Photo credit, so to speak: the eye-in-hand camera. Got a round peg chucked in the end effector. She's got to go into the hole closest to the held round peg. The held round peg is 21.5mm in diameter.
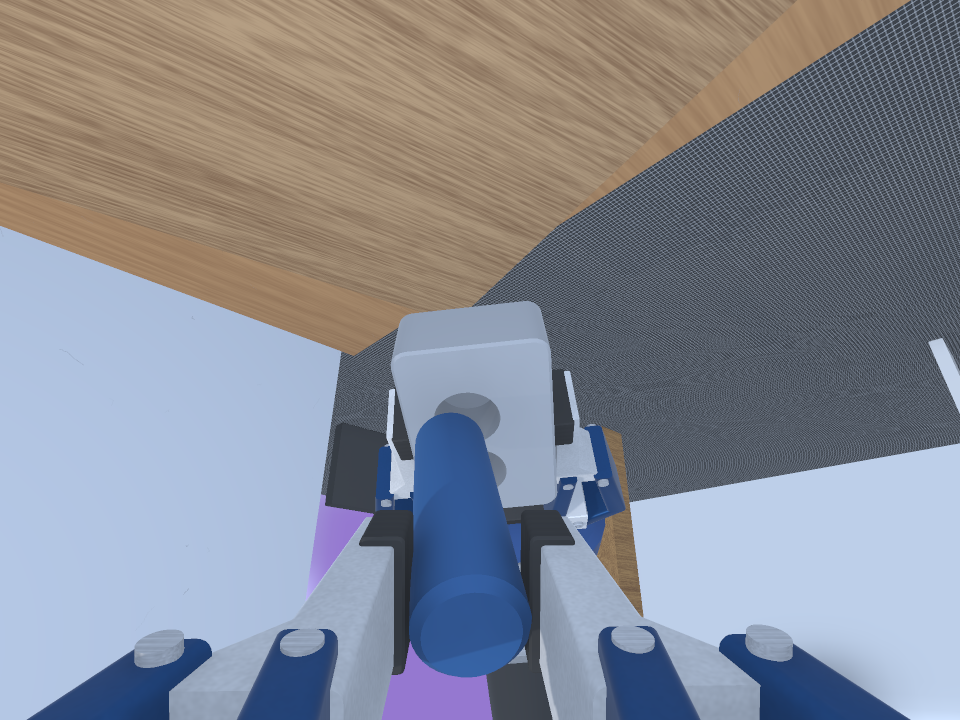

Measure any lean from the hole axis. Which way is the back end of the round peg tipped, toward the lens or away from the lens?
Toward the lens
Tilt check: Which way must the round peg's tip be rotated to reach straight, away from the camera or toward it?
The tip must be rotated 18° toward the camera.
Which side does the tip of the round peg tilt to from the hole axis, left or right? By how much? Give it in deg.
4° left
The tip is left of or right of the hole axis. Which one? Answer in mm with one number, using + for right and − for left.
-5.5
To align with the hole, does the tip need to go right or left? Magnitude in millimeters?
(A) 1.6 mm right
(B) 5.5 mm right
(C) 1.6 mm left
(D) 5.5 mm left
B
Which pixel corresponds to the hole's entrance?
(467, 419)
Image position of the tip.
(449, 442)
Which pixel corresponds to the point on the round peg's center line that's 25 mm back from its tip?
(454, 481)
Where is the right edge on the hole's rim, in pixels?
(500, 419)
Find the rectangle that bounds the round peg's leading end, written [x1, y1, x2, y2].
[421, 416, 477, 467]
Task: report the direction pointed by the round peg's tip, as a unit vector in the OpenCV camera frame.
[-0.10, -0.27, 0.96]
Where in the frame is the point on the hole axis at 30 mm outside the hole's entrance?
(467, 487)
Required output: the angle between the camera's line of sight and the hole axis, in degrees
40
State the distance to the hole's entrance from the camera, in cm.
17.5 cm
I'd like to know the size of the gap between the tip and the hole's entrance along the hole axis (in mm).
11.3
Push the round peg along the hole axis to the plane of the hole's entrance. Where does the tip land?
(450, 418)
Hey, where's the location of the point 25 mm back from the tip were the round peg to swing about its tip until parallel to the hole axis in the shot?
(447, 504)
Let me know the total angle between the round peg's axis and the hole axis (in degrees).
19
